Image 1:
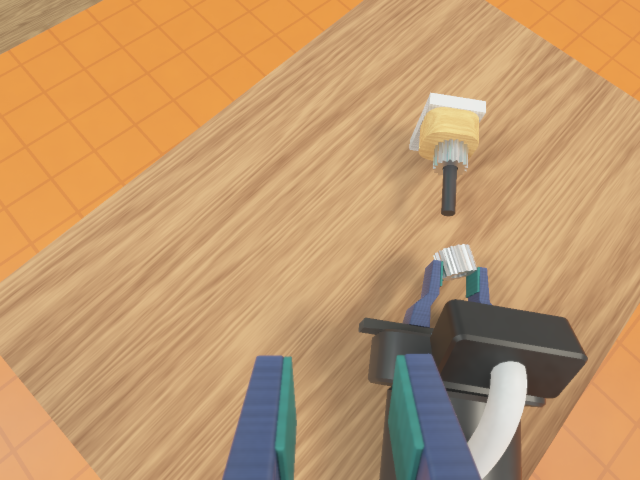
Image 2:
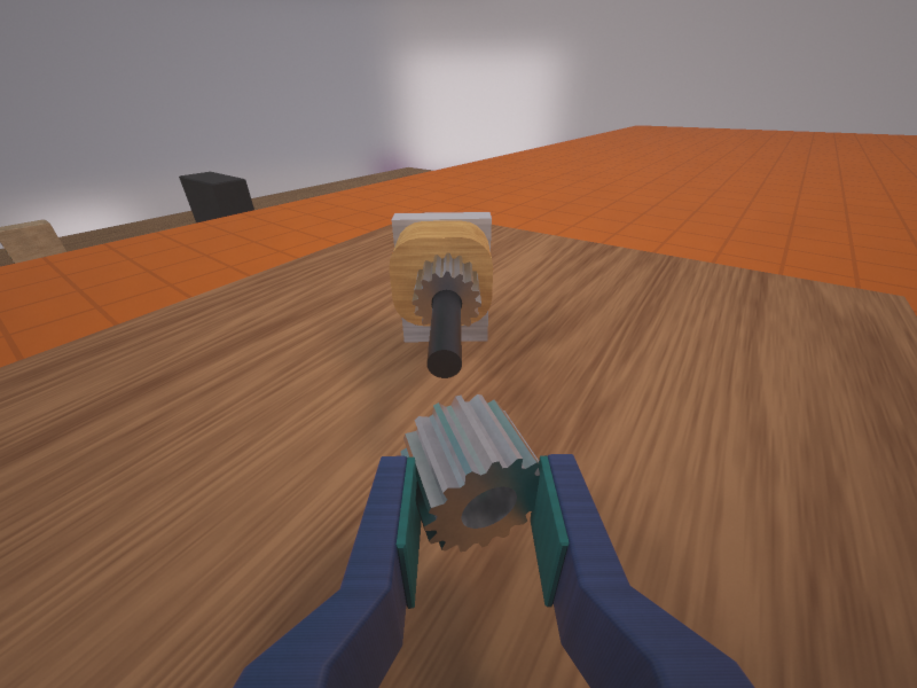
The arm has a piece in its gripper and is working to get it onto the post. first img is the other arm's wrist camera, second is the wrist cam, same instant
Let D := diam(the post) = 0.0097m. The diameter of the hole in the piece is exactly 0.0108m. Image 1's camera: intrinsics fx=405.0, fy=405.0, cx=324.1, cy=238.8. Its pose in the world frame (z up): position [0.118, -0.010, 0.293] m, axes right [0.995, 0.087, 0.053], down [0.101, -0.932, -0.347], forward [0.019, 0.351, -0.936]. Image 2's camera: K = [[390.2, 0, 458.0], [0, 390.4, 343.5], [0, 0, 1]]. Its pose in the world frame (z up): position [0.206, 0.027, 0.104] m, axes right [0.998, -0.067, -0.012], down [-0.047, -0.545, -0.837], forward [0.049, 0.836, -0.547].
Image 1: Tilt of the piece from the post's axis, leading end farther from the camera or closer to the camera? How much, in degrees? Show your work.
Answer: Leading end at (451, 250)
10 mm back along its center line: (455, 264)
If it were straight, that would be at (450, 264)
The difference has a component of 0.5 px farther from the camera
At about 0.49 px/mm, that's 0.5 / 0.49 = 1.0 mm
Its back end leans asin(1.0 / 10) = 6° that way, so its leading end points closer to the camera
Answer: Closer, 6°

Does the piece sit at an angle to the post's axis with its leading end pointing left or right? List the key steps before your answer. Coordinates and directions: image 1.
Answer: Leading end at (451, 250)
10 mm back along its center line: (455, 264)
If it were straight, that would be at (450, 264)
The difference has a component of 5.1 px right
At about 1.59 px/mm, that's 5.1 / 1.59 = 3.2 mm
Its back end leans asin(3.2 / 10) = 19° that way, so its leading end points left
Answer: Left

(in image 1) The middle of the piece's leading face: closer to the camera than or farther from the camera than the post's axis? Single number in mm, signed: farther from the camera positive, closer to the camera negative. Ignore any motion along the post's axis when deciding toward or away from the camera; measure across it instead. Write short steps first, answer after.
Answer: Image 1: leading end at (451, 250), post at (448, 213)
Image 2: leading end at (456, 439), post at (444, 364)
Let g be the gap along the axis, d the offset away from image 1's camera, and s the offset to the right in image 1
s ≈ 3.0 mm
In image 1 it looks 25.0 mm out along the axis: 0.9 g + 0.43 d = 25.0
In image 2 it looks 15.9 mm out along the axis: 0.59 g + 0.75 d - 0.3 s = 15.9
Solving: g = 27.4 mm, d = 0.9 mm
Answer: +0.9
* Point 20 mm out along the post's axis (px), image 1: (447, 240)
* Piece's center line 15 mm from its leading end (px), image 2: (484, 496)
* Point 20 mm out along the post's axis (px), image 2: (442, 415)
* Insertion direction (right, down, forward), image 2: [-0.01, -0.55, 0.84]
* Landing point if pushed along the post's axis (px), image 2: (455, 364)
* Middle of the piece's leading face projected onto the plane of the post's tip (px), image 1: (452, 214)

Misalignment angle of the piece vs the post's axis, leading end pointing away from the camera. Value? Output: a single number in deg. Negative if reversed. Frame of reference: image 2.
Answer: +1
